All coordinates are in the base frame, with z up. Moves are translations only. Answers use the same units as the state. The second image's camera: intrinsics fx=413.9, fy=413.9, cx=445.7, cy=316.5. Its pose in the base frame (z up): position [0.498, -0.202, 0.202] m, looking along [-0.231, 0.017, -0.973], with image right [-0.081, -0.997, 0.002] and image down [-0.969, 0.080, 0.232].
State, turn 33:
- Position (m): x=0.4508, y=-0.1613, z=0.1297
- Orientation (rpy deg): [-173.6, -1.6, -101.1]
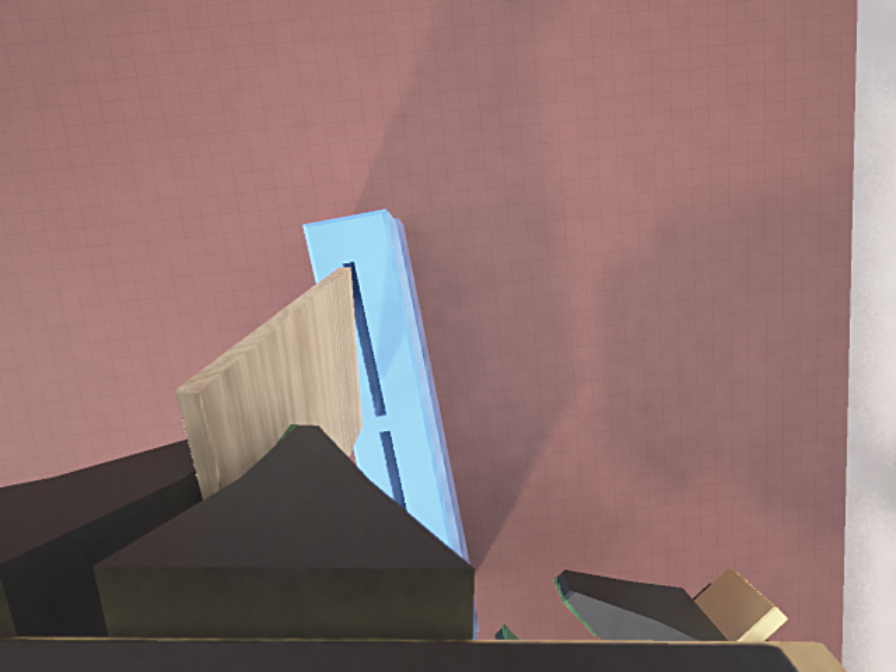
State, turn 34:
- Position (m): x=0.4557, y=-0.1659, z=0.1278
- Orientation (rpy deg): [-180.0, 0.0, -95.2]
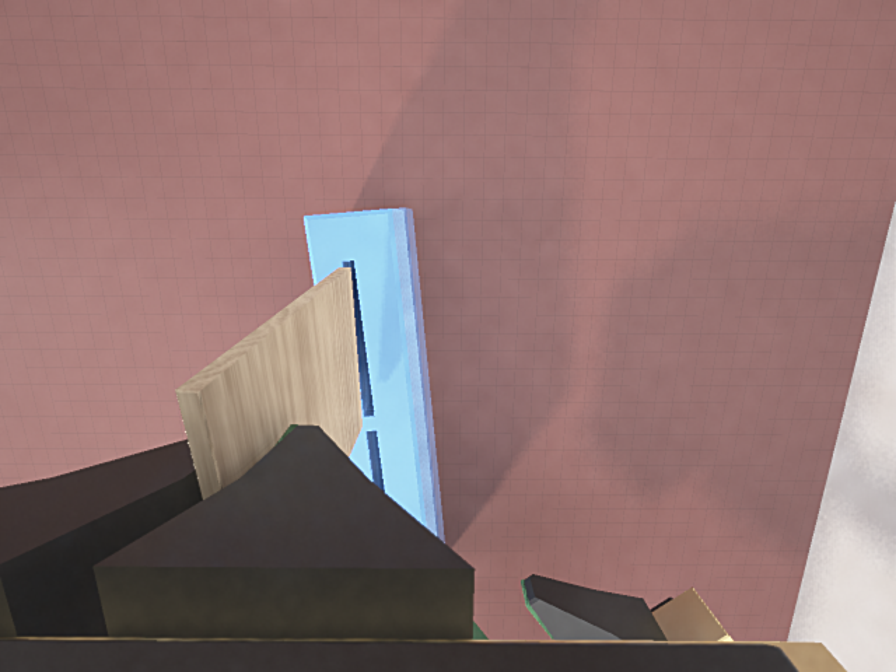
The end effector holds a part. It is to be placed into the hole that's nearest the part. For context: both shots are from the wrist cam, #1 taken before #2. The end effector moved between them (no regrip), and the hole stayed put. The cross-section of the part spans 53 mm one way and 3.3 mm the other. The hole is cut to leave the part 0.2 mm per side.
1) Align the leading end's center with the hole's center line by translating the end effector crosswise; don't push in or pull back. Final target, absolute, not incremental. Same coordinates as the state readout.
x=0.4557, y=-0.1659, z=0.1278
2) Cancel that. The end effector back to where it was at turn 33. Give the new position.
x=0.4508, y=-0.1613, z=0.1297
